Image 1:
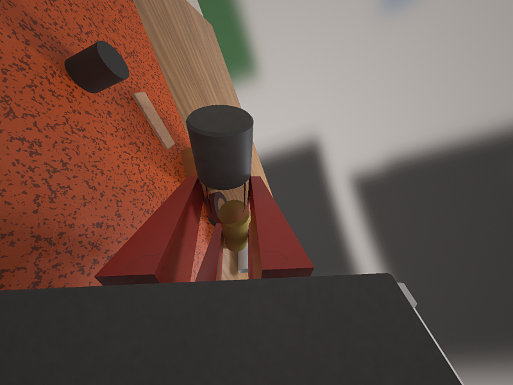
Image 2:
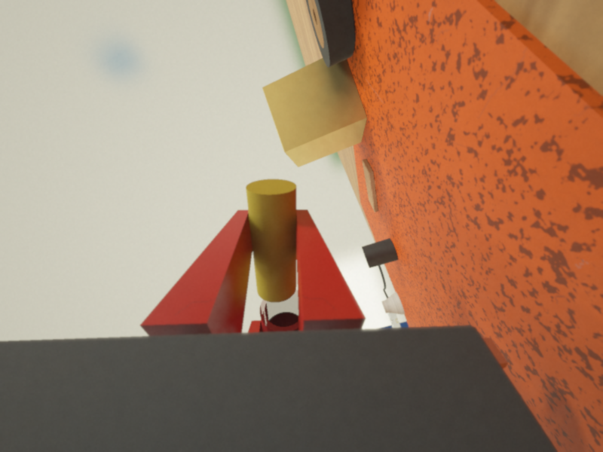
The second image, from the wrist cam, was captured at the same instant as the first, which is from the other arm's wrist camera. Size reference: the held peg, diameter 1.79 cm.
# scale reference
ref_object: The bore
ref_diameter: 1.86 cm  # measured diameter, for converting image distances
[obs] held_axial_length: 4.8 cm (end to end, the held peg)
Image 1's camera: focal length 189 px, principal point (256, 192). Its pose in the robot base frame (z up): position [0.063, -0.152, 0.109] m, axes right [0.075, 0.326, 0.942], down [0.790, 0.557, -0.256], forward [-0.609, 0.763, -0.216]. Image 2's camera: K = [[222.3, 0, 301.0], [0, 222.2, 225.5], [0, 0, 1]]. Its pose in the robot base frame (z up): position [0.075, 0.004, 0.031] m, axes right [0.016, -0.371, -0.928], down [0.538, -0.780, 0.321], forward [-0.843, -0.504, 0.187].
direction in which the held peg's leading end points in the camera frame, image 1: [0.07, -0.55, -0.83]
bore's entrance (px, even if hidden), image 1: (227, 205)

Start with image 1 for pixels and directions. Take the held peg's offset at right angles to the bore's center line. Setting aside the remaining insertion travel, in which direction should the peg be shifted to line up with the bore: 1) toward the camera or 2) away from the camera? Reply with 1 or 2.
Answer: 1
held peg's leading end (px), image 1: (234, 212)
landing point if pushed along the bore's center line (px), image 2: (277, 301)
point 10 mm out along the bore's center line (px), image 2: (283, 295)
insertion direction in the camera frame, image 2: [-0.02, 0.78, 0.63]
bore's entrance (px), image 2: (284, 307)
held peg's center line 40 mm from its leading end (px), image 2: (272, 206)
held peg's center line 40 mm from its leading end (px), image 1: (235, 237)
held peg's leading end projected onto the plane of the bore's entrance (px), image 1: (233, 200)

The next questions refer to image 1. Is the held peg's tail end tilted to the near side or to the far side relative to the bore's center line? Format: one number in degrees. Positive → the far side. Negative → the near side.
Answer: +10.8

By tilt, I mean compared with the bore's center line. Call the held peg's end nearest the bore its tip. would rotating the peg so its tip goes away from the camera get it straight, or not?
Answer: yes
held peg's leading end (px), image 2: (276, 287)

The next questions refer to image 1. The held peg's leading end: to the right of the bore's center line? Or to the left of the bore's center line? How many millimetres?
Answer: right, 3.5 mm
